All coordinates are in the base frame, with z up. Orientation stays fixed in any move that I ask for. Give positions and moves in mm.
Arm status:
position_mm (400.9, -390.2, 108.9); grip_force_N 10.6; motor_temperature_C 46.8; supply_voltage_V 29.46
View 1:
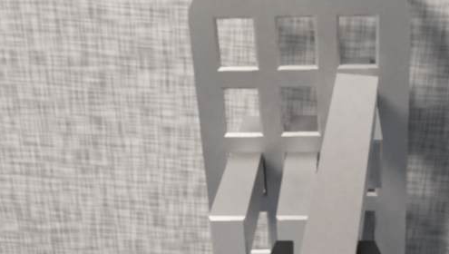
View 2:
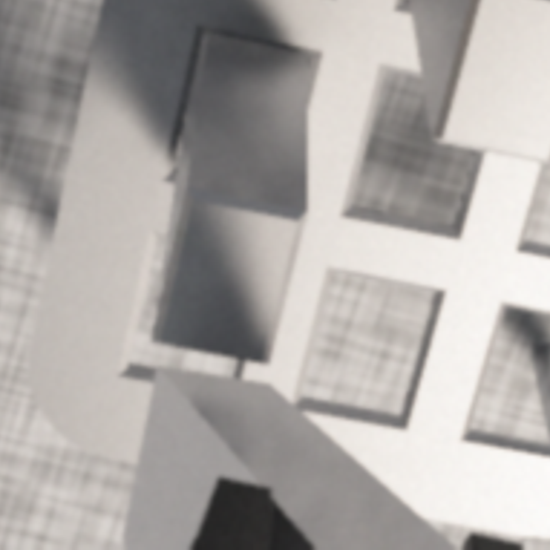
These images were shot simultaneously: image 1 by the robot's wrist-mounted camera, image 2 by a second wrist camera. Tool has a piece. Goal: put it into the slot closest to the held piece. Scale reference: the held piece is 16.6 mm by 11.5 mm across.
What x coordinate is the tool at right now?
400.9 mm
